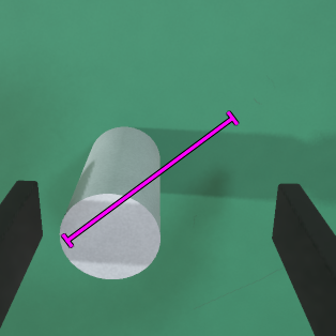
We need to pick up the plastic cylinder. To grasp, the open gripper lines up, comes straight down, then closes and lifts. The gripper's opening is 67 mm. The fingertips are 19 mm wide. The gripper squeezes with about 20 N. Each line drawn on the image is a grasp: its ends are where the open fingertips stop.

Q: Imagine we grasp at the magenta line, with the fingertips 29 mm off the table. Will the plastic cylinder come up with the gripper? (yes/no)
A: yes
